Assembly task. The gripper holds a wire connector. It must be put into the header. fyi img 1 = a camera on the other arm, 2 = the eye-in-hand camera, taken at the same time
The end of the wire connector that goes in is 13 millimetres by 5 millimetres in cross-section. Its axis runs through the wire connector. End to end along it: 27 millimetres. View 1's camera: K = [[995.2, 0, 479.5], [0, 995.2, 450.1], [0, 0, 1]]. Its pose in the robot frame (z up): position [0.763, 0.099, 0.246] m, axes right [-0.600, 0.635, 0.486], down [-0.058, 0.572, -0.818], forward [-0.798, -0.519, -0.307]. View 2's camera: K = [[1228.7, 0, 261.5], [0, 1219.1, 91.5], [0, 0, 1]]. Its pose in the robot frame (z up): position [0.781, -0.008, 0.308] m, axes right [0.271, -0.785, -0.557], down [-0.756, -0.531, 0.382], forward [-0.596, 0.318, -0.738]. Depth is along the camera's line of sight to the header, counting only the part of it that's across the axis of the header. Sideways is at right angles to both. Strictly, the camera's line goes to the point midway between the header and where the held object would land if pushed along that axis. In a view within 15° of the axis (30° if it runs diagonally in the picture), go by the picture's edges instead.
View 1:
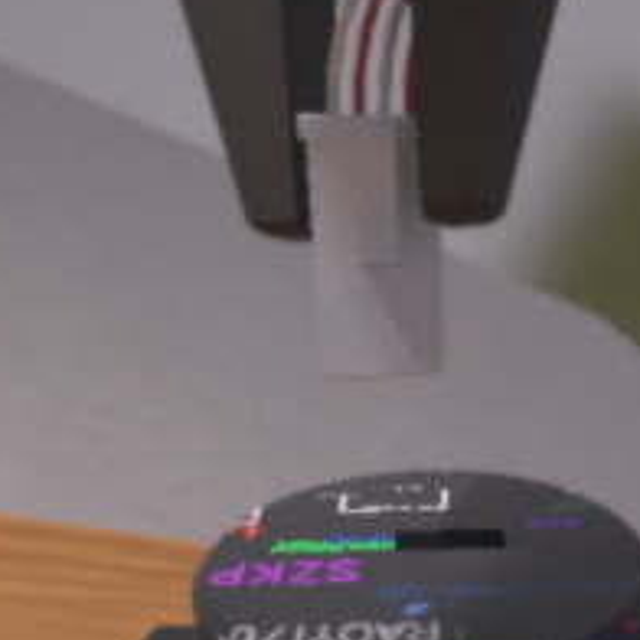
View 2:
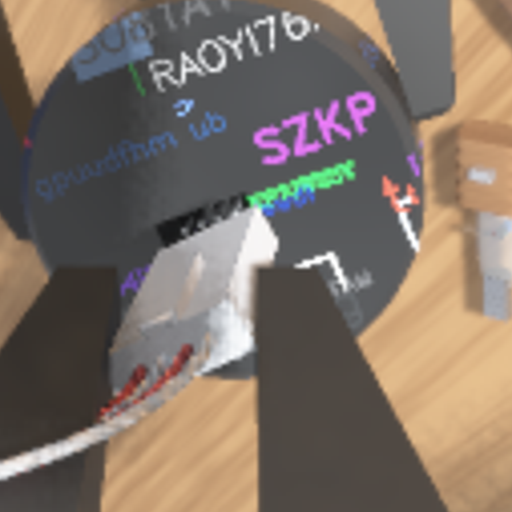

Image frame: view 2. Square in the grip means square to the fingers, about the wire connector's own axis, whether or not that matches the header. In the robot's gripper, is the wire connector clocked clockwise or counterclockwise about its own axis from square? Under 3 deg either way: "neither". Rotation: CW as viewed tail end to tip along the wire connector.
counterclockwise

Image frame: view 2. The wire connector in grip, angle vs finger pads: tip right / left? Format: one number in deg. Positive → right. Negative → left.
+7

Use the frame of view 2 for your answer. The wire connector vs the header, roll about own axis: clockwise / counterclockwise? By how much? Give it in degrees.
6 deg counterclockwise

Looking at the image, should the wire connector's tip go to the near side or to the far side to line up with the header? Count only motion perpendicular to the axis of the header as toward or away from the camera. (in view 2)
far side

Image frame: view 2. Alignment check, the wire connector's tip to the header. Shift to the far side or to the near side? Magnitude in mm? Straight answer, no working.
8.0 mm to the far side

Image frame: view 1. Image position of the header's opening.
(450, 539)

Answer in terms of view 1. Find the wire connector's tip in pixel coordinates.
(382, 371)

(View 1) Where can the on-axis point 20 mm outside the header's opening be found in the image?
(446, 381)

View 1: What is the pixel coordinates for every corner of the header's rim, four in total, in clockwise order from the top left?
(395, 530), (503, 528), (507, 547), (393, 550)

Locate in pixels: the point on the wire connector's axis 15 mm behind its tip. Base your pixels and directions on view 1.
(376, 231)

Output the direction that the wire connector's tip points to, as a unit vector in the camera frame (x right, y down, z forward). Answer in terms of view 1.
[0.01, 0.94, 0.35]

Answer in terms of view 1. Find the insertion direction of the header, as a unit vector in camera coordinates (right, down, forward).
[0.01, 0.94, 0.35]

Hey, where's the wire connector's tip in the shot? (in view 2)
(217, 245)

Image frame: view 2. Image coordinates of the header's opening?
(207, 226)

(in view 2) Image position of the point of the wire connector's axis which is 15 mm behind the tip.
(196, 302)

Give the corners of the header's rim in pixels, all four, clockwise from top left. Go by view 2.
(154, 224), (246, 191), (262, 228), (170, 260)

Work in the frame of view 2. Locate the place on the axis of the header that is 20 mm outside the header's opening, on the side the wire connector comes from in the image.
(181, 288)

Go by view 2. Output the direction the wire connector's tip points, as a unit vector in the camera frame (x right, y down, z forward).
[0.11, -0.26, 0.96]

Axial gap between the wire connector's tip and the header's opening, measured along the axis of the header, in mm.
22.6 mm

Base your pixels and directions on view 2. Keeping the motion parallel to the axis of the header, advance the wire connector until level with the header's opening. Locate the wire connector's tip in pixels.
(243, 180)

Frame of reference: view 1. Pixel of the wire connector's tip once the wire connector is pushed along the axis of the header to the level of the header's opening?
(390, 557)
